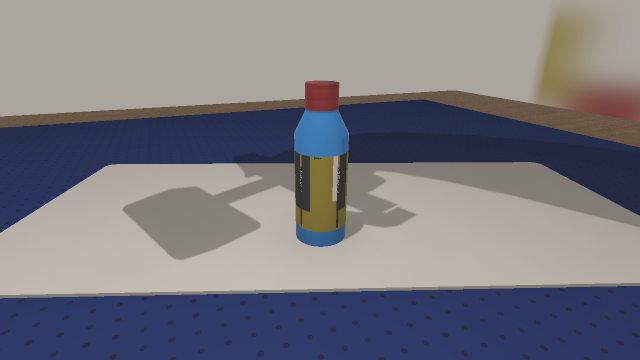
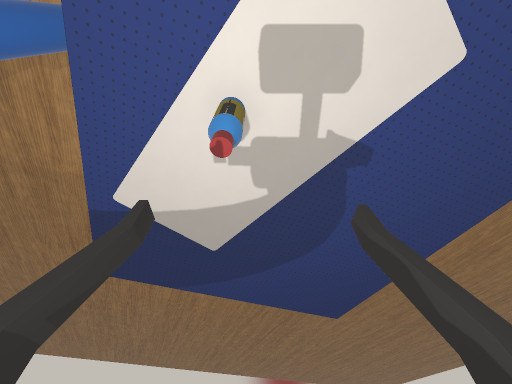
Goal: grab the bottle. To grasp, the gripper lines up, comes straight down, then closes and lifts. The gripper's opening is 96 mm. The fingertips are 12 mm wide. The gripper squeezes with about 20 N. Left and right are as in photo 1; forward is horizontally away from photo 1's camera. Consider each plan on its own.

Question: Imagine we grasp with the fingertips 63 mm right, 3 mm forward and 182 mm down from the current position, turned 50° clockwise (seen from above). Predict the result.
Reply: It's held firmly, and lifts cleanly.

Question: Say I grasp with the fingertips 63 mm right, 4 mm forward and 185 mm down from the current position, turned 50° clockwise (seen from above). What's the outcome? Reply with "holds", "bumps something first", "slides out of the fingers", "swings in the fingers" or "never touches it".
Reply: holds

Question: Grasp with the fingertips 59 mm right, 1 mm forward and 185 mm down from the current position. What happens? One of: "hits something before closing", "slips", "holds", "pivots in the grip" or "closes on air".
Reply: holds

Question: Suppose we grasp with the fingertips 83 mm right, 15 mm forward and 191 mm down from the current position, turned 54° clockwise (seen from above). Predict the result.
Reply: It slips out as the fingers close.

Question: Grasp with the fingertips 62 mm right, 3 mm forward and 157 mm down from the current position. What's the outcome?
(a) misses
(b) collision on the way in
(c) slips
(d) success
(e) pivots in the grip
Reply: a

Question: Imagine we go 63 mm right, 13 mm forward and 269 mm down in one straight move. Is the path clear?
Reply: No

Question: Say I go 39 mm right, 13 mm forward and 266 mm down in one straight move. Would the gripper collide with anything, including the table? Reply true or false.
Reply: true

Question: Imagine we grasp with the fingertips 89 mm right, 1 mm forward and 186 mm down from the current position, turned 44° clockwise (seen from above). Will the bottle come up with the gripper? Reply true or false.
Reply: false

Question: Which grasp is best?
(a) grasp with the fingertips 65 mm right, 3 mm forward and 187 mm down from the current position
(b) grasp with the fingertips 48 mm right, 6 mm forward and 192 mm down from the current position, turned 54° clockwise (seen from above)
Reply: (a)

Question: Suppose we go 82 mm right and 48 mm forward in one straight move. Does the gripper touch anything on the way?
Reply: No.
